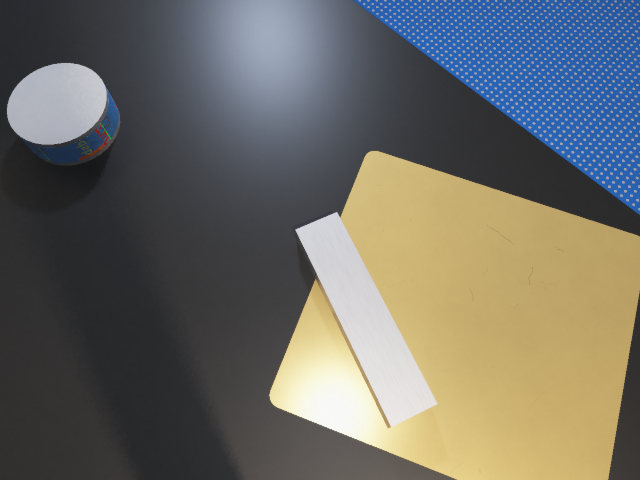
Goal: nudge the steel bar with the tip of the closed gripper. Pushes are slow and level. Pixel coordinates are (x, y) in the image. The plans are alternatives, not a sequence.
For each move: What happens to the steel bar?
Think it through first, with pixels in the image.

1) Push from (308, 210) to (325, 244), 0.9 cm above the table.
Center of mass: (361, 314)
The line of the push goes through the center of mass.
That leaves almost no lever to turn it.
Answer: It slides along with almost no turn.

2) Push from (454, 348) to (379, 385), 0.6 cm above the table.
Center of mass: (361, 314)
Looking along the push, its line passes 5.4 cm left of the center of mass.
Pushing on the left turns it clockwise.
Answer: It slides, and turns clockwise by about 25° (seen from above).

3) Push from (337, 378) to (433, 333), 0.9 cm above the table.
Center of mass: (361, 314)
Looking along the push, its line passes 3.6 cm right of the center of mass.
Pushing on the right turns it counterclockwise.
Answer: It slides, and turns counterclockwise by about 45° (seen from above).

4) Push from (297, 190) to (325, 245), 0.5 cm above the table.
Center of mass: (361, 314)
The line of the push goes through the center of mass.
That leaves almost no lever to turn it.
Answer: It slides along with almost no turn.

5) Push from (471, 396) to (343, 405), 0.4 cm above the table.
Center of mass: (361, 314)
Looking along the push, its line passes 6.6 cm left of the center of mass.
Pushing on the left turns it clockwise.
Answer: It slides, and turns clockwise by about 40° (seen from above).

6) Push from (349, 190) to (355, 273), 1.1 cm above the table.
Center of mass: (361, 314)
Looking along the push, its line passes 0.2 cm right of the center of mass.
The fingertip meets that side 68° from head-on, so it slides along it, and the force ends up right of the center of mass.
That turns it counterclockwise.
Answer: It slides, and turns counterclockwise by about 15° (seen from above).
